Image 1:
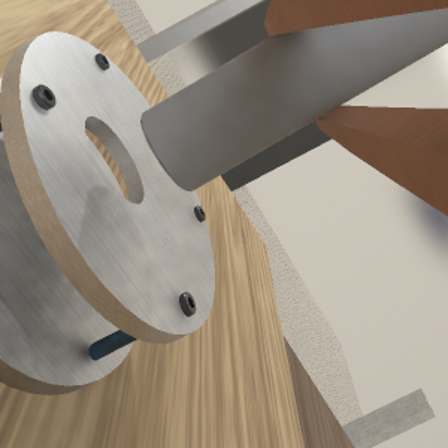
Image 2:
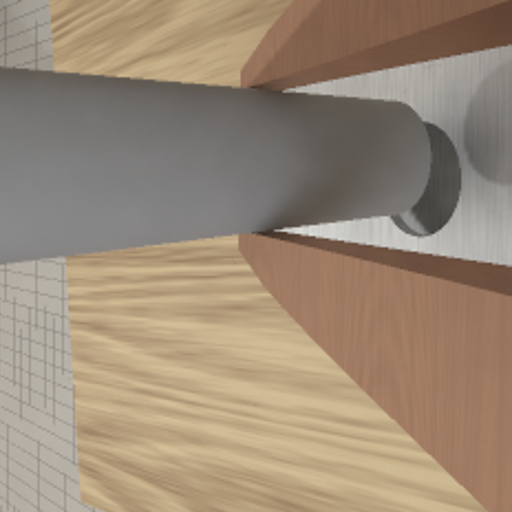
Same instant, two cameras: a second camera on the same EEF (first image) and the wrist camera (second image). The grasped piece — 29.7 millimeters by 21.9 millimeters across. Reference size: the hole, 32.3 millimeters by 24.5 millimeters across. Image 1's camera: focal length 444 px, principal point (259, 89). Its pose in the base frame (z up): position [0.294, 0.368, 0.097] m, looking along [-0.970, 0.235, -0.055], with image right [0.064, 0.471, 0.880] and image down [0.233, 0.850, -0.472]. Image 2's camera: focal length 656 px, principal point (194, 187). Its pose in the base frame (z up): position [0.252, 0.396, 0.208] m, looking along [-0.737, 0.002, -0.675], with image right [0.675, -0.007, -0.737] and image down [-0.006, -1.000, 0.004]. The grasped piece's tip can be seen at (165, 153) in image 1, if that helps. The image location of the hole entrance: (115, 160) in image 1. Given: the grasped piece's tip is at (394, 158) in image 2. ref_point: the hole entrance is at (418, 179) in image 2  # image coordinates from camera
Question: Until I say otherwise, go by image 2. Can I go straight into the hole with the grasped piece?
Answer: Not yet. Swing the grasped piece's rear end 2° toward the top of the picture, pivoting on its tip. Shift the grasped piece 5.5 mm toward the bottom of the picture and 1.1 mm to the far side. Then push it straight in.
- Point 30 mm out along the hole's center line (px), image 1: (198, 115)
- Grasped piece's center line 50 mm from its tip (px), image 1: (302, 73)
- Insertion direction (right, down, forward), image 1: [-0.88, 0.47, 0.06]
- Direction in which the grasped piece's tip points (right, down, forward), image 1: [-0.86, 0.51, 0.05]
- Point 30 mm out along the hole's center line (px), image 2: (357, 178)
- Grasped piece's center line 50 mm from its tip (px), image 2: (265, 160)
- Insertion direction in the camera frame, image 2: [0.74, 0.00, 0.68]
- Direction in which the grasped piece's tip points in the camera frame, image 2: [0.75, -0.04, 0.67]
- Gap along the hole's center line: 15.1 mm
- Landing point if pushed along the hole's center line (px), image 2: (423, 159)
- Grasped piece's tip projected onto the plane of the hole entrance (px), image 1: (124, 175)
